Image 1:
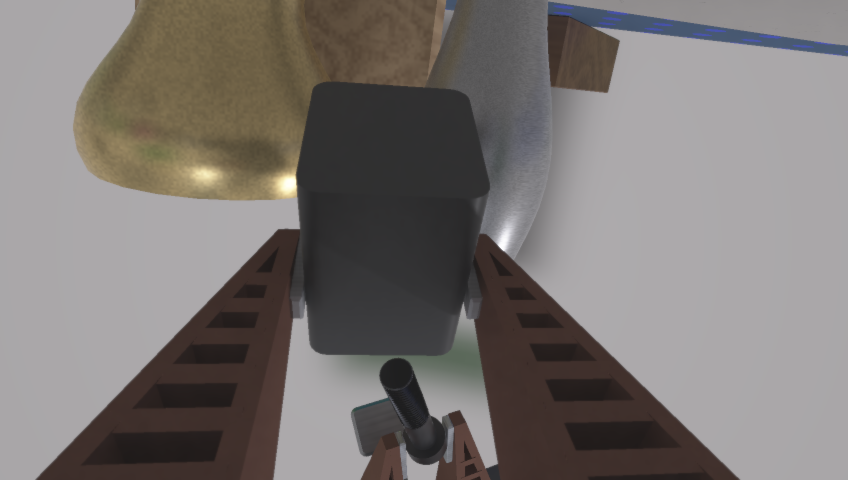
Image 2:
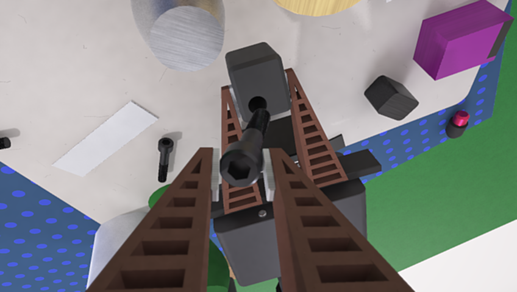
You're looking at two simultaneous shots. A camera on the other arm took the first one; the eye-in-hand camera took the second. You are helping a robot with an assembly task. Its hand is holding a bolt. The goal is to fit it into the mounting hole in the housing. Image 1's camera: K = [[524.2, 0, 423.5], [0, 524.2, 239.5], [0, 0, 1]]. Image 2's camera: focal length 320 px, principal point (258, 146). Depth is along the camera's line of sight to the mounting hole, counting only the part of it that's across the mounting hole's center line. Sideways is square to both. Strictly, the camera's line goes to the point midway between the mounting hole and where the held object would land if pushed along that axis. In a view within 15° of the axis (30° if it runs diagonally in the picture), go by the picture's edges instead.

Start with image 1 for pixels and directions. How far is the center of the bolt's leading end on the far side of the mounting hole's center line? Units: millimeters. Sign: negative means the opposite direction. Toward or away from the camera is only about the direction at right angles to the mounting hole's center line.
2.3
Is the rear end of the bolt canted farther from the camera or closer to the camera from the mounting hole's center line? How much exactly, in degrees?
9 degrees farther
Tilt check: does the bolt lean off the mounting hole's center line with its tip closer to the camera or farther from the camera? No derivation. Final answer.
Closer
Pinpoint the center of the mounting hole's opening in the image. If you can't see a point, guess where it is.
(401, 324)
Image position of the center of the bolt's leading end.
(395, 373)
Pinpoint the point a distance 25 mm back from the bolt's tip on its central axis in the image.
(413, 413)
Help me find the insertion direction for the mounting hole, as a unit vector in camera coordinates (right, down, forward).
[0.10, -0.72, -0.68]
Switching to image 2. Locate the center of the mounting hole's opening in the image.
(257, 105)
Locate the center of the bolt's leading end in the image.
(261, 116)
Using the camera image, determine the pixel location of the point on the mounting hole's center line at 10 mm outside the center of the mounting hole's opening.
(260, 112)
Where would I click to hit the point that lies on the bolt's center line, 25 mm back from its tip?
(252, 137)
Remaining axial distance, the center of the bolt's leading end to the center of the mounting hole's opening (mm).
20.9 mm
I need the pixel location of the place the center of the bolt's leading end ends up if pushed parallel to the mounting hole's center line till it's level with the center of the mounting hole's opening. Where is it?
(255, 101)
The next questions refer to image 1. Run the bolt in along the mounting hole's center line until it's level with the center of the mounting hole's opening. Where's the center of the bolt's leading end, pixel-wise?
(402, 314)
